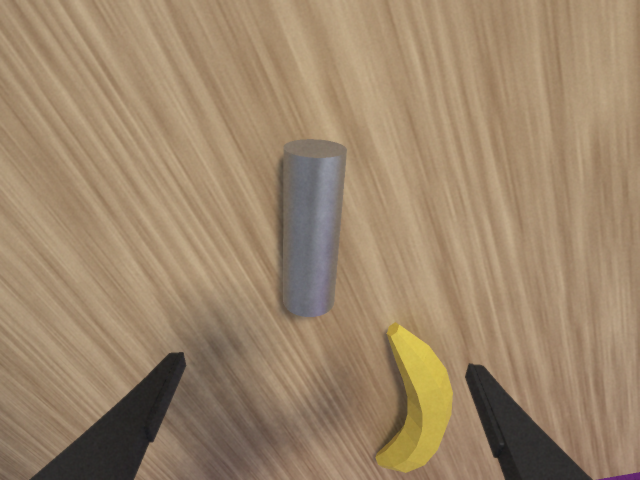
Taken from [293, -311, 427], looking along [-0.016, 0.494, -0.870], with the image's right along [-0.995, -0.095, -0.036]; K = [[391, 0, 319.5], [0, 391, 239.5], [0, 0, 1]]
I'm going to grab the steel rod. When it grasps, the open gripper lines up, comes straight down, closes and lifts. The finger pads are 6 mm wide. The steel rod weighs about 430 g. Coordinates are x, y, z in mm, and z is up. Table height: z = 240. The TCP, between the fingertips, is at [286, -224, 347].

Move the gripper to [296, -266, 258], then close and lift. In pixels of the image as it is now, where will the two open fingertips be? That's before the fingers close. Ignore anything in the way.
[222, 133] and [409, 139]

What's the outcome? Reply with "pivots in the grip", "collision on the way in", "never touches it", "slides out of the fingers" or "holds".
never touches it

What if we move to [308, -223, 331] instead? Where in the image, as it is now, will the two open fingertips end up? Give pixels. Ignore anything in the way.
[133, 317] and [382, 326]

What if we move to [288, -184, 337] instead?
[197, 416] and [421, 426]

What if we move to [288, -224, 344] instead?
[182, 352] and [459, 363]

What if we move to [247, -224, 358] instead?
[318, 406] and [628, 419]

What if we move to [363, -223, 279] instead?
[61, 227] and [245, 233]

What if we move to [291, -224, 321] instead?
[194, 301] and [430, 310]

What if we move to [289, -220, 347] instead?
[176, 366] and [453, 377]

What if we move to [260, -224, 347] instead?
[274, 366] and [556, 377]
